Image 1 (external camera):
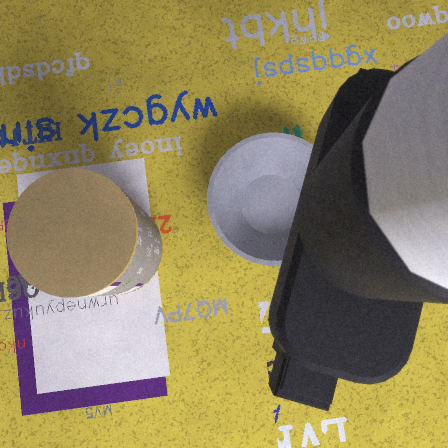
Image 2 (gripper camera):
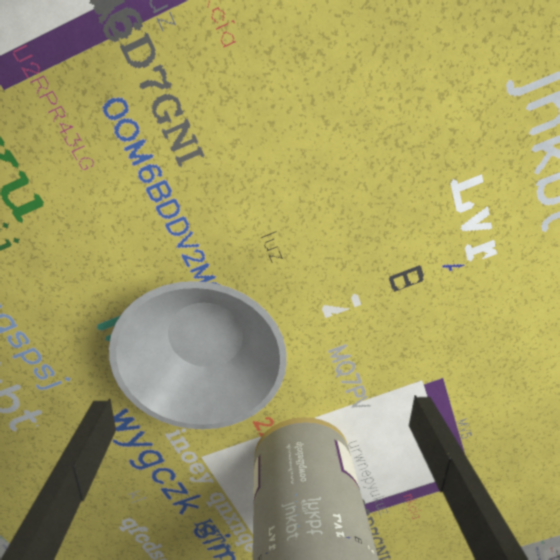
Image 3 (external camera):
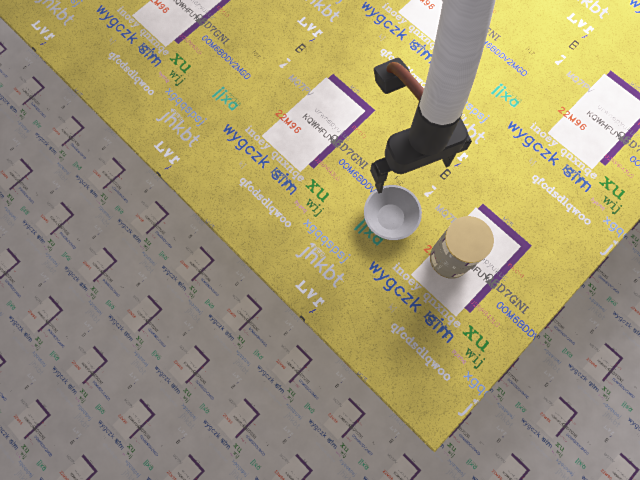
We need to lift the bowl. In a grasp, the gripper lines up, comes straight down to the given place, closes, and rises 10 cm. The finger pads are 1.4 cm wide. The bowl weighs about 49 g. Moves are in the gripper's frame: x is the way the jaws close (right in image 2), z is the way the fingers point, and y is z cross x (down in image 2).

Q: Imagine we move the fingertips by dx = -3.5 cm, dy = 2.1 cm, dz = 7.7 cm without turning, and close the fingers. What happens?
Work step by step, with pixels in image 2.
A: Open fingertips: (103, 344) and (294, 343)
Their height above the table: 1.8 cm
Way in: clear.
The fingers overlap it by 1.2 cm from their tips.
Width at the pads: 9.0 cm
Once gripped, the pads press on it head-on.
Weight: about 49 g
Center of mass: (203, 344), 0.5 cm horizontally from the middle of where it's gripped
The pads can hold that.
Answer: It's held firmly, and lifts cleanly.
